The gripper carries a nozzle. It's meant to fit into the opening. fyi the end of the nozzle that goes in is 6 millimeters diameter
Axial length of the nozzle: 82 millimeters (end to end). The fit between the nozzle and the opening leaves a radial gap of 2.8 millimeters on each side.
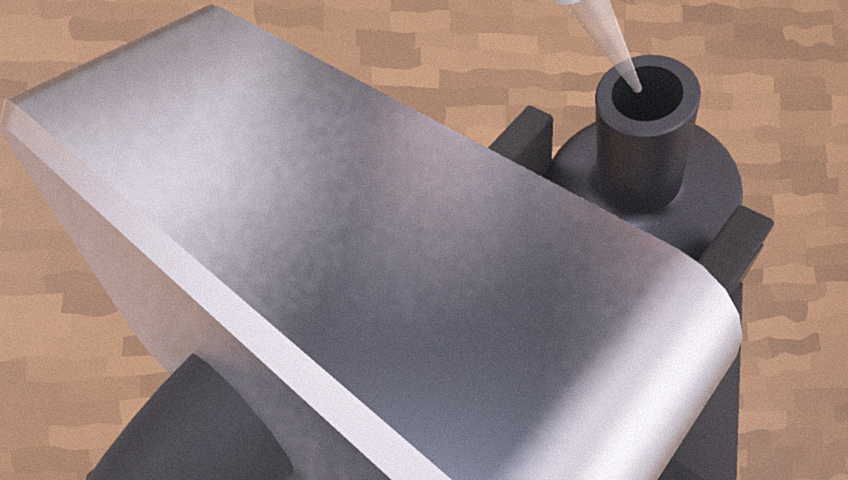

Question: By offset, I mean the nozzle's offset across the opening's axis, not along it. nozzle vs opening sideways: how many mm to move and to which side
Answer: 1 mm, right

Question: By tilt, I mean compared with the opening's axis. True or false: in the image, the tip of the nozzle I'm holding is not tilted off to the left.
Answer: True

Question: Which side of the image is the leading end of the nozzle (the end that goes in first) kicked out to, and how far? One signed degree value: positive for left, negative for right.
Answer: -17.9°

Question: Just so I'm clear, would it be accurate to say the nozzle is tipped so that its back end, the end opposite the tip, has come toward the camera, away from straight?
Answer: Yes

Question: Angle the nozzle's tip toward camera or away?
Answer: toward

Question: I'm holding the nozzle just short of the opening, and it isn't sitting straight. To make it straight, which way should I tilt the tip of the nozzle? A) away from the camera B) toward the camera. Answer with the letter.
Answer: B
